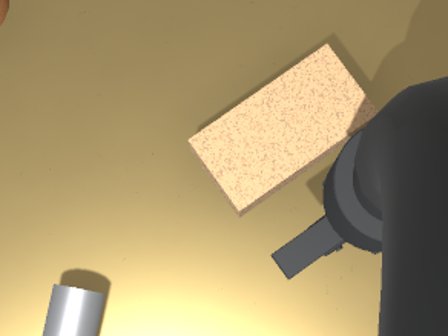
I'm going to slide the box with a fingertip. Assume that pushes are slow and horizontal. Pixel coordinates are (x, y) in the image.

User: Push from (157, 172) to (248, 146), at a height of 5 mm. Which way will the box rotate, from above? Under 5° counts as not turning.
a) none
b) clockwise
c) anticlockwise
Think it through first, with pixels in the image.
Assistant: In the image, it goes mostly right.
The center of mass is at (282, 132). Projected to the push's height, it's at (281, 136).
The push's line passes through the center of mass.
Pushing right, through the center of mass, slides it with almost no turn.
Answer: a
